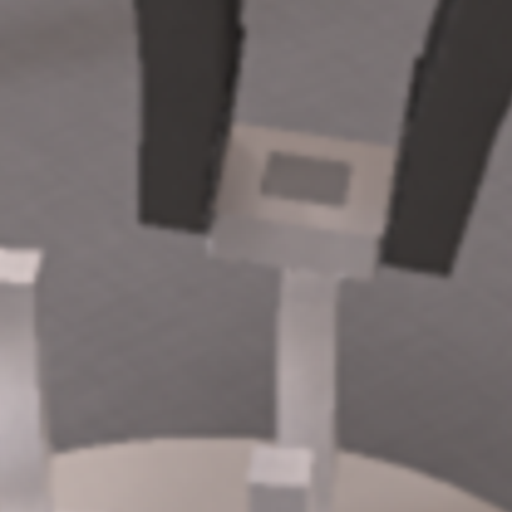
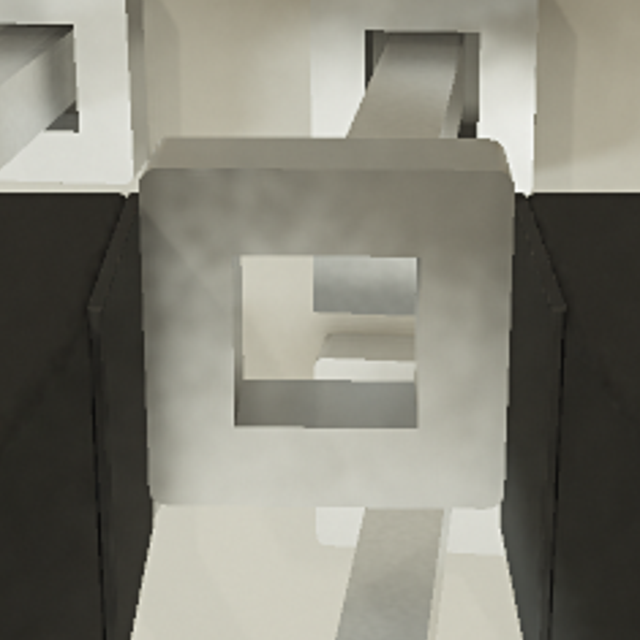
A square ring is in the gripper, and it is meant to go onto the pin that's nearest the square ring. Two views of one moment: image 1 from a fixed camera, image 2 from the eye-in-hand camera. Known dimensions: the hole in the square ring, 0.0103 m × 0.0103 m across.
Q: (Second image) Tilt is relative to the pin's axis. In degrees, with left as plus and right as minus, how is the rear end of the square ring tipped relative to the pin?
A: -6°
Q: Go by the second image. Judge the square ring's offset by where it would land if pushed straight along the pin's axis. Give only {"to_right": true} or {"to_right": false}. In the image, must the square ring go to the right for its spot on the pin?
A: {"to_right": true}
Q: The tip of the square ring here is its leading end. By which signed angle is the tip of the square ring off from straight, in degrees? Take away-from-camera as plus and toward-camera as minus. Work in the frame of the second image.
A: +2°
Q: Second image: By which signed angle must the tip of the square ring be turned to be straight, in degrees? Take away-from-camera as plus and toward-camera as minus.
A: -2°
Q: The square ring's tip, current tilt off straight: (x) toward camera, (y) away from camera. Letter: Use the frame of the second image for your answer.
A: y
